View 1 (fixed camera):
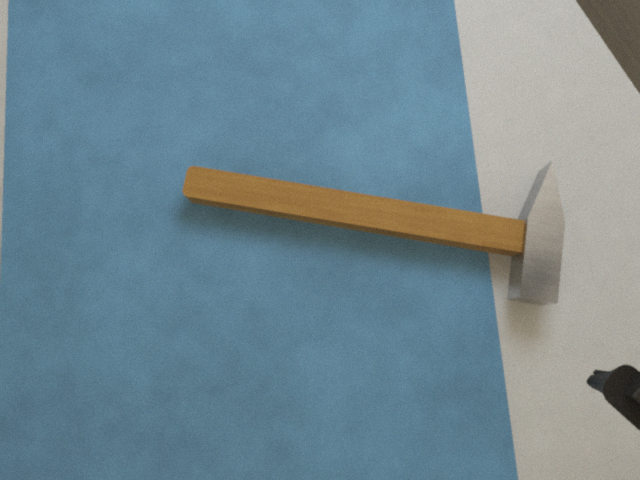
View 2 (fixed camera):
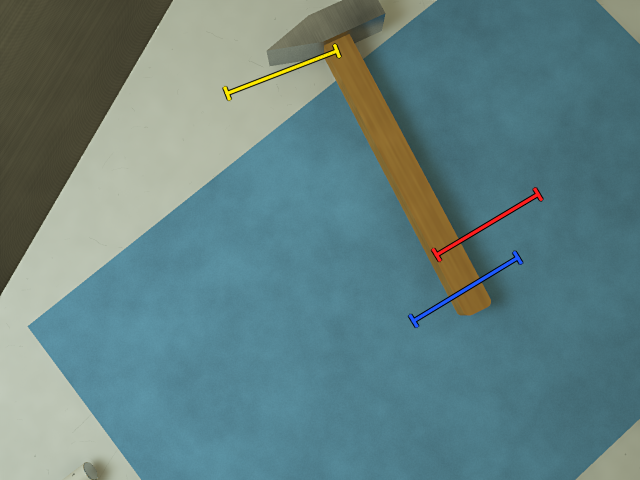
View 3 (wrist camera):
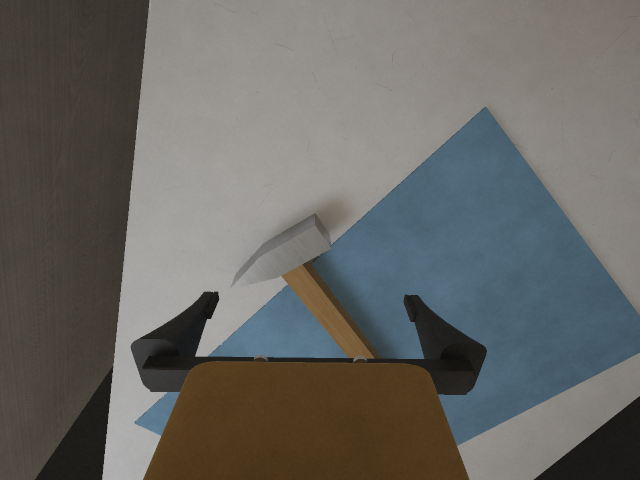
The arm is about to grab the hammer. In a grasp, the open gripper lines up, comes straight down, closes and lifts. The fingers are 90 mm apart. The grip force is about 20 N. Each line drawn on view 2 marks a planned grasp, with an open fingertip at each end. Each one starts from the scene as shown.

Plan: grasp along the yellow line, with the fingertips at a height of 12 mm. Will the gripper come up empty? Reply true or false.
true

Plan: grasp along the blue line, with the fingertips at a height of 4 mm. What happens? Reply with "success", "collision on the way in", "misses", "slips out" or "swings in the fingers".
swings in the fingers
